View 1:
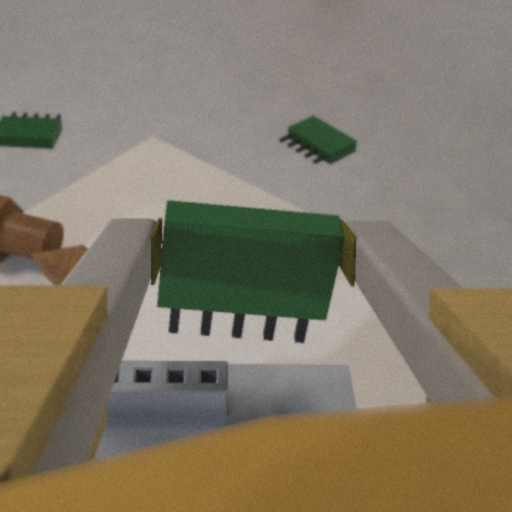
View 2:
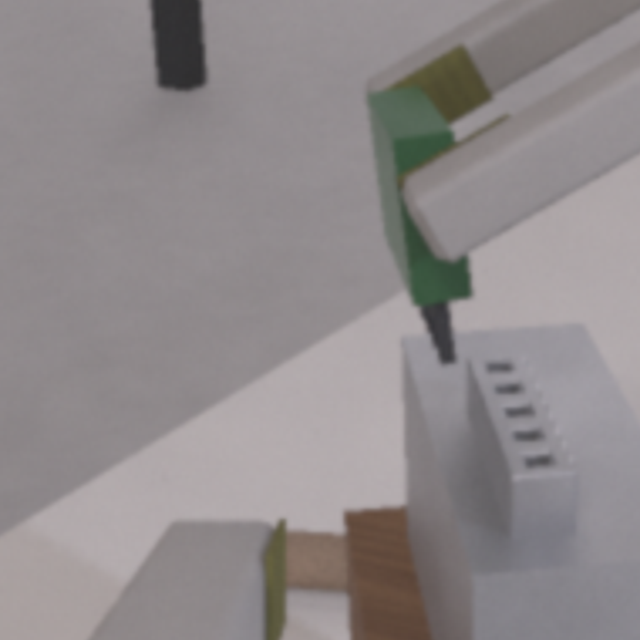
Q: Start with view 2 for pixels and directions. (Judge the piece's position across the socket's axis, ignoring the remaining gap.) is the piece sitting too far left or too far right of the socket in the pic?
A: too far left
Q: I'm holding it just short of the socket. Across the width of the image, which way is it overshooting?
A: To the left.
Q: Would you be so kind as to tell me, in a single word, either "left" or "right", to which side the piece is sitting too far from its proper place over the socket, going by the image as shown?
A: left
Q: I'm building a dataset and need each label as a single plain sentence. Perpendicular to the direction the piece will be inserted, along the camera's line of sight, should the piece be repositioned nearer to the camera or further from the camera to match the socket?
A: It should be repositioned nearer to the camera.
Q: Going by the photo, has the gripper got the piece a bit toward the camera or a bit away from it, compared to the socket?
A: A bit away from the camera, 21.2 mm.
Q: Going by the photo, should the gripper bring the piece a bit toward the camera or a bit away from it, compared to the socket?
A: A bit toward the camera, 21.2 mm.
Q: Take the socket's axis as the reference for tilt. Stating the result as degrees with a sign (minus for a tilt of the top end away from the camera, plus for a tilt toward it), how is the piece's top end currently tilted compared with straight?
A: -5°
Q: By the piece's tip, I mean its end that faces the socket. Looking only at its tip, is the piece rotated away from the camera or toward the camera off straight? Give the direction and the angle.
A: Toward the camera, 5°
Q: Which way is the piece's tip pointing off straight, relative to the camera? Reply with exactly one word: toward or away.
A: toward
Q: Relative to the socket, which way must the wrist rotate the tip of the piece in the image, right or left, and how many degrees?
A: Left, 6 degrees
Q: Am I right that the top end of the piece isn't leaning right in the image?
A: Yes
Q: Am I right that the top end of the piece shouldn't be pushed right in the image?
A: No
